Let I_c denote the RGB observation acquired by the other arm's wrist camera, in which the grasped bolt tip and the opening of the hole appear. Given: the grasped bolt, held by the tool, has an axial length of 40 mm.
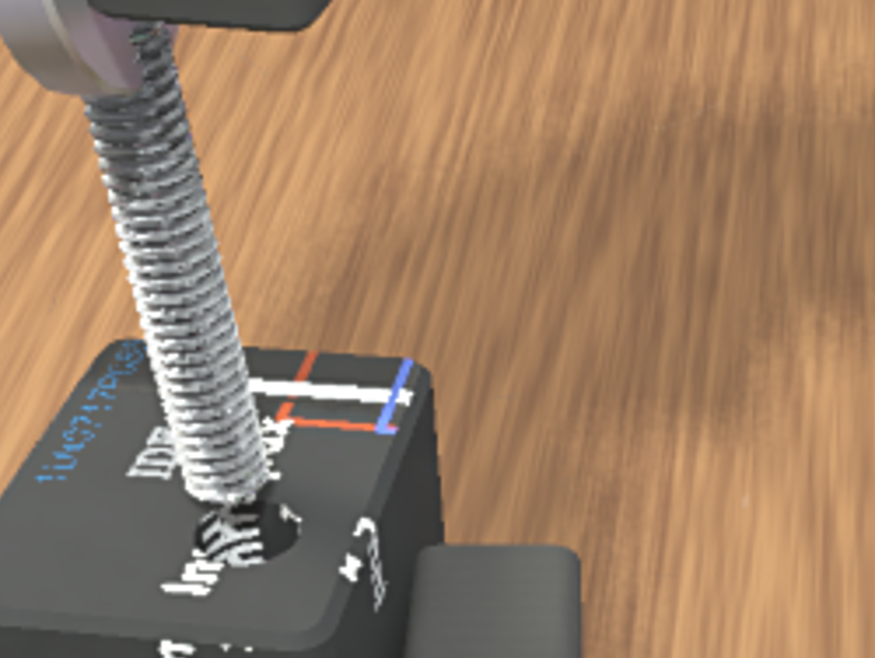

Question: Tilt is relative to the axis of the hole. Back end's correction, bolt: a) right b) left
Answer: a

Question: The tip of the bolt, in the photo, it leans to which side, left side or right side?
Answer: right

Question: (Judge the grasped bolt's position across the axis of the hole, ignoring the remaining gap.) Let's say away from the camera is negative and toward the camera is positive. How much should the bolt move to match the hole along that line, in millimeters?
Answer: +3 mm

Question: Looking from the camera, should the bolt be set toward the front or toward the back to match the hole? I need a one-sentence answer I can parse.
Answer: It should be set toward the front.
